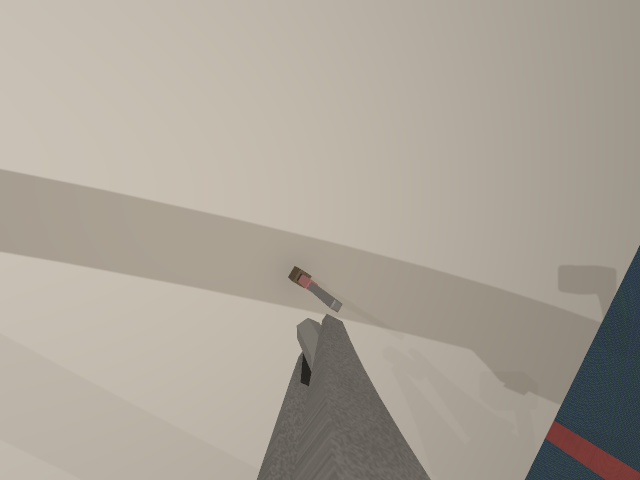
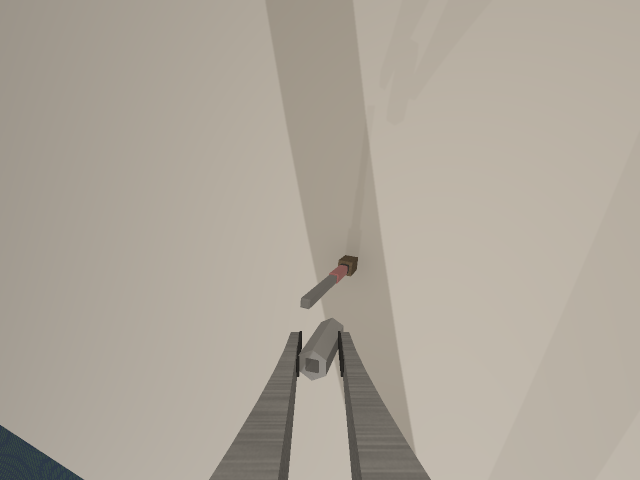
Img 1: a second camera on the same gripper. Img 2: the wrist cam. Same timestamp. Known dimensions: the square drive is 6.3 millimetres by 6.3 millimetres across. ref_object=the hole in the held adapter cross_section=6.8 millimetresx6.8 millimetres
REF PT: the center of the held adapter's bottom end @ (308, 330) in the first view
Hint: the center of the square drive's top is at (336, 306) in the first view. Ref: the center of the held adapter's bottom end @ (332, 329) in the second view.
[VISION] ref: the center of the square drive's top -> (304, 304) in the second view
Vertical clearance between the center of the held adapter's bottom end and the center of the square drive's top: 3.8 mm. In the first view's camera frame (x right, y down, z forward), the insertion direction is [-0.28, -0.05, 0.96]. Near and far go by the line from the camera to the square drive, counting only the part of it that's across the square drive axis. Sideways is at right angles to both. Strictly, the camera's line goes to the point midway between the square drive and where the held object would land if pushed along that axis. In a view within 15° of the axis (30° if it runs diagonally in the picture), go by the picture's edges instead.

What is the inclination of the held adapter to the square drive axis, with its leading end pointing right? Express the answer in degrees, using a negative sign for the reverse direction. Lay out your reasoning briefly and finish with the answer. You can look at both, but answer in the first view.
Leading end at (308, 330)
10 mm back along its center line: (312, 337)
If it were straight, that would be at (312, 336)
The difference has a component of 0.5 px left
At about 1.73 px/mm, that's 0.5 / 1.73 = 0.3 mm
Its back end leans asin(0.3 / 10) = 2° that way, so its leading end points right
Answer: +2
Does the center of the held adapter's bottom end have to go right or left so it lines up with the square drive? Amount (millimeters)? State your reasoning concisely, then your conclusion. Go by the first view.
Leading end at (308, 330), square drive at (336, 306)
Gap along the axis ≈ 3.8 mm
Pushed straight on, it lands at (306, 328)
Its miss has a component of 30.3 px left
Scale that way ≈ 1.56 px/mm
Offset = 30.3 / 1.56 = 19.4 mm
Answer: 19.4 mm right
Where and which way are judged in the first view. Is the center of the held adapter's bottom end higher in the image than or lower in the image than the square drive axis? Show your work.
Leading end at (308, 330), square drive at (336, 306)
Gap along the axis ≈ 3.8 mm
Pushed straight on, it lands at (306, 328)
Its miss has a component of 18.9 px toward the bottom of the picture
Scale that way ≈ 1.6 px/mm
Offset = 18.9 / 1.6 = 11.8 mm
Answer: lower
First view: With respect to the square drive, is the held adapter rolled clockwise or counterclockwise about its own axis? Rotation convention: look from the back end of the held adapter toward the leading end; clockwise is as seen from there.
counterclockwise
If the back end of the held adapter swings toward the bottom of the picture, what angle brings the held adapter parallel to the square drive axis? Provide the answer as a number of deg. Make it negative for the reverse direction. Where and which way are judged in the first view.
-3
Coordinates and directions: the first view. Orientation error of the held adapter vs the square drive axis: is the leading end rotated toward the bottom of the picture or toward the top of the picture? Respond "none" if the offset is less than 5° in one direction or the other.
none
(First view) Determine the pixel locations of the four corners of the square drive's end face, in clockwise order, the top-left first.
(335, 300), (342, 304), (338, 311), (331, 308)
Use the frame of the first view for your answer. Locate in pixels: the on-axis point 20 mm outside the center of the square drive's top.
(348, 316)
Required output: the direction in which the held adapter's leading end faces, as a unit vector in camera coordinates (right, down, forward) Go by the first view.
[-0.25, -0.09, 0.96]
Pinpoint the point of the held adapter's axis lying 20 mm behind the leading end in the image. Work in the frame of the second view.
(322, 346)
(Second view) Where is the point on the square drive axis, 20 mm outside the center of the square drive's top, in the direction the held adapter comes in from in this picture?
(290, 316)
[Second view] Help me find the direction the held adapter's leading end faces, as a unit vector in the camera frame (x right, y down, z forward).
[0.29, -0.15, 0.95]
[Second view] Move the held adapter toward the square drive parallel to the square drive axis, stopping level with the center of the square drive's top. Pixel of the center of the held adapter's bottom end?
(334, 327)
